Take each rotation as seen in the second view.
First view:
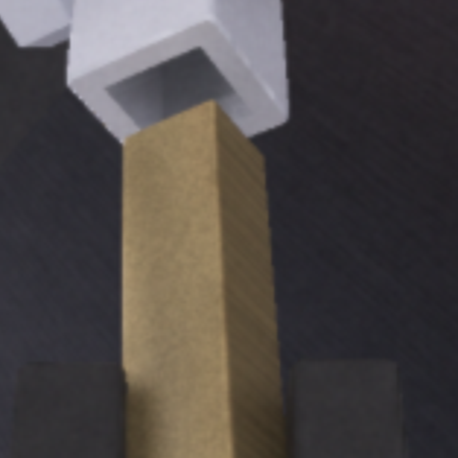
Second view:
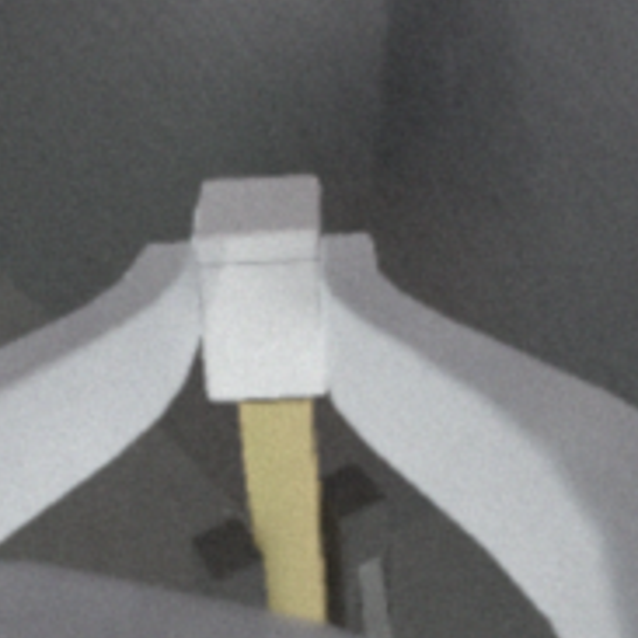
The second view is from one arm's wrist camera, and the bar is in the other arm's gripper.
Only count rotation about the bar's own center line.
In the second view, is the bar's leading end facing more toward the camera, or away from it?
Toward
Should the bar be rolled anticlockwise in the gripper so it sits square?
Yes
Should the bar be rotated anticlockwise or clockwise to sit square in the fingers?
Anticlockwise
